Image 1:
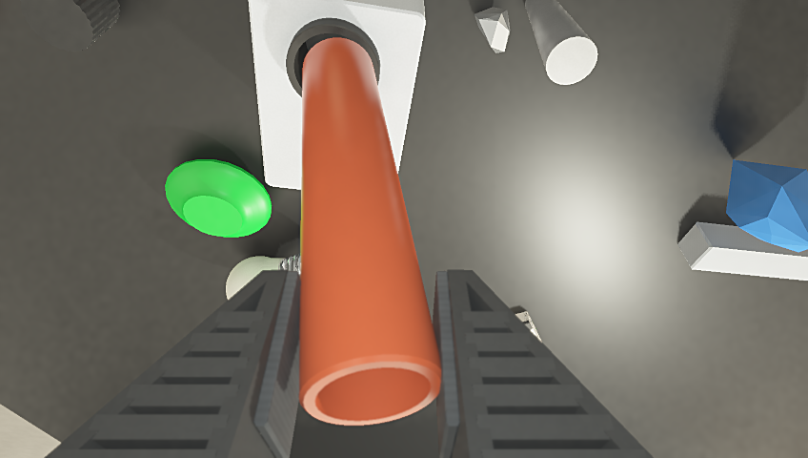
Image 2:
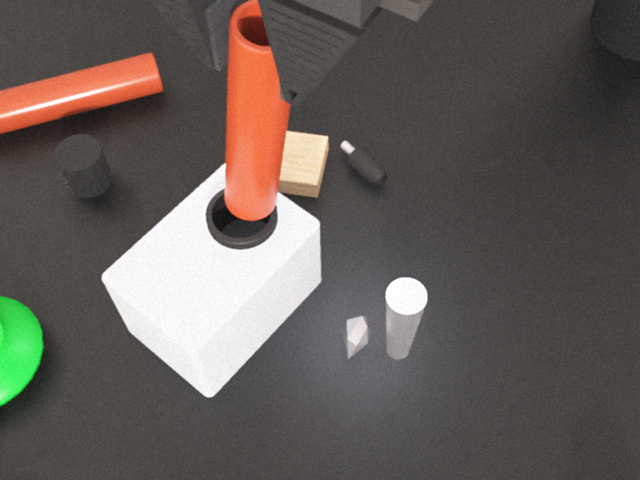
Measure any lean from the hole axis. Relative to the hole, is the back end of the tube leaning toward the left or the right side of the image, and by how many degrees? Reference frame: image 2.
Toward the right side, 7 degrees
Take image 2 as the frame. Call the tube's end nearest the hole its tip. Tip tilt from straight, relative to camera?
5° away from the camera.
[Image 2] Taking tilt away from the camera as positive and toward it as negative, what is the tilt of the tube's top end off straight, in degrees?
-5°
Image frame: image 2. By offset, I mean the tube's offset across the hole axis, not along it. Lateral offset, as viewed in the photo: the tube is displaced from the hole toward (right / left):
Right
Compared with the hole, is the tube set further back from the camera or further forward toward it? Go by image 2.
Further back
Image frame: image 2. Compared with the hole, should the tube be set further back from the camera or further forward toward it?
Further forward
